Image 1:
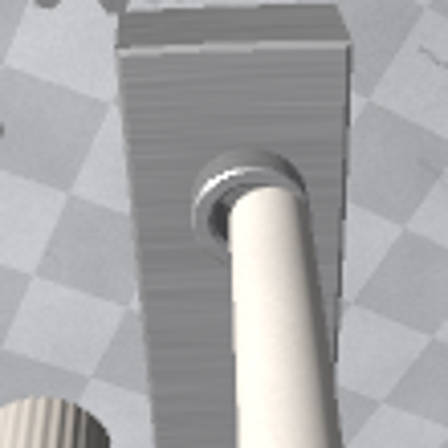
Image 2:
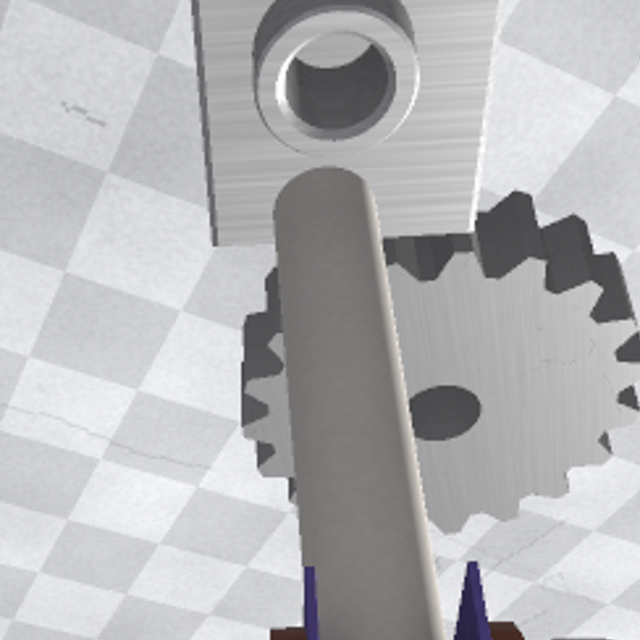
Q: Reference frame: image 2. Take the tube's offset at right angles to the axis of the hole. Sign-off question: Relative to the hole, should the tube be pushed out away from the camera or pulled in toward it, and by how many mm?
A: In toward the camera, 6 mm
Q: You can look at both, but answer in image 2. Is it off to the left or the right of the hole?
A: left
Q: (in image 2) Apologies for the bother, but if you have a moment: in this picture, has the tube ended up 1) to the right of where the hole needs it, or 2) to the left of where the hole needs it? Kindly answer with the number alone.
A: 2
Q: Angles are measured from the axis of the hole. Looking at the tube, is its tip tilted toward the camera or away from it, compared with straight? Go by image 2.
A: away
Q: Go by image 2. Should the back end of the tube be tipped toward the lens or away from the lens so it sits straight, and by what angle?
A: Away from the lens, 2°
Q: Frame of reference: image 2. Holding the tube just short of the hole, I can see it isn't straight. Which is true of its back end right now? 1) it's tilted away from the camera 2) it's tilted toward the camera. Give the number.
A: 2
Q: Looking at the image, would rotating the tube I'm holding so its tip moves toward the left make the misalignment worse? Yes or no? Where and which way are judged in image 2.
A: Yes
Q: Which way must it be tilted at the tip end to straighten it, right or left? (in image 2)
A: right
